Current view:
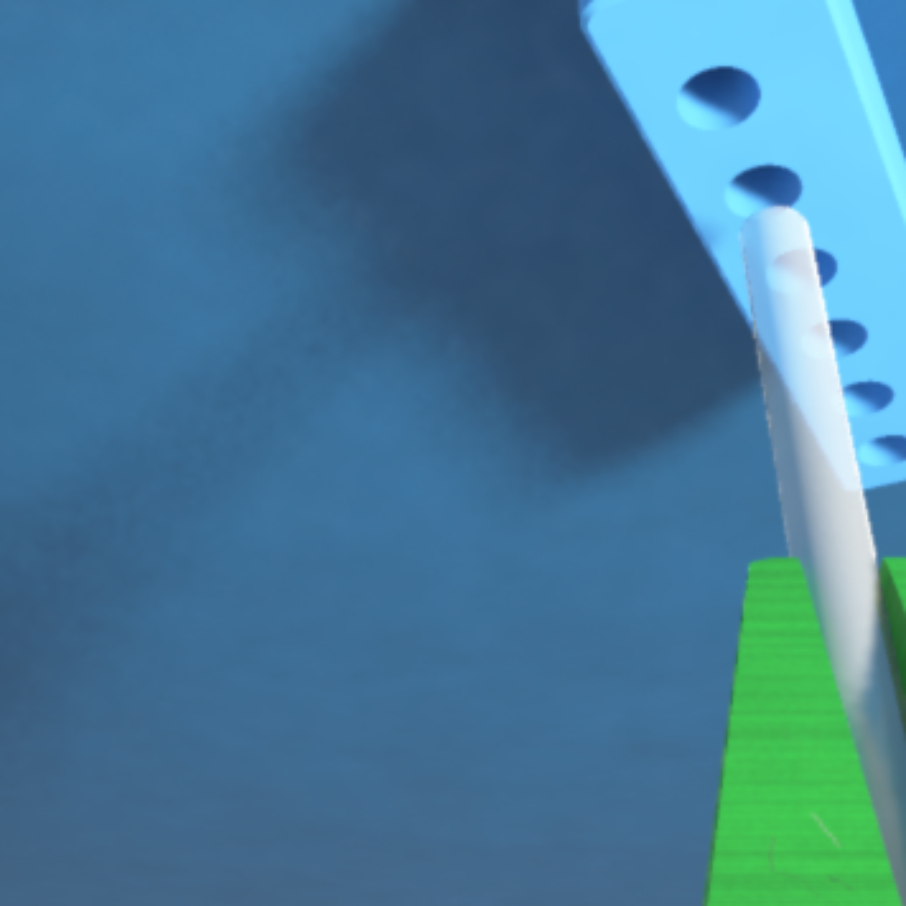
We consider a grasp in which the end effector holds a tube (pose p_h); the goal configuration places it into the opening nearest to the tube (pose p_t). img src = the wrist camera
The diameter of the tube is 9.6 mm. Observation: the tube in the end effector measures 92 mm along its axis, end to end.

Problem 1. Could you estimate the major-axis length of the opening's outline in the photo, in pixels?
79 px
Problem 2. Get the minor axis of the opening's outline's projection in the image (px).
53 px
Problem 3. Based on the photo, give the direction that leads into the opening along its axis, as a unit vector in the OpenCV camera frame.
[0.01, -0.80, 0.61]
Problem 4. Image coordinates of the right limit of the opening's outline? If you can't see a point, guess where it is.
(802, 184)
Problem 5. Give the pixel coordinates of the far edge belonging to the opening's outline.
(767, 217)
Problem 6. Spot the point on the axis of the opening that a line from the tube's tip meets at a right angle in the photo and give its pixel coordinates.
(770, 233)
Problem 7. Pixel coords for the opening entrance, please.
(763, 192)
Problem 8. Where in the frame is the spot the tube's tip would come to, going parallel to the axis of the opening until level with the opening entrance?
(765, 186)
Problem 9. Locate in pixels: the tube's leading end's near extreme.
(768, 207)
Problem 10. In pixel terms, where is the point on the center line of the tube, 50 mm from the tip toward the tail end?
(828, 538)
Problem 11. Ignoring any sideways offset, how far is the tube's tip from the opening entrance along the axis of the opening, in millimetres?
8.3 mm
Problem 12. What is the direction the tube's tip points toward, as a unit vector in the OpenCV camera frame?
[0.00, -0.79, 0.62]
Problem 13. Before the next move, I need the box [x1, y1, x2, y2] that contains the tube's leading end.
[742, 206, 802, 248]
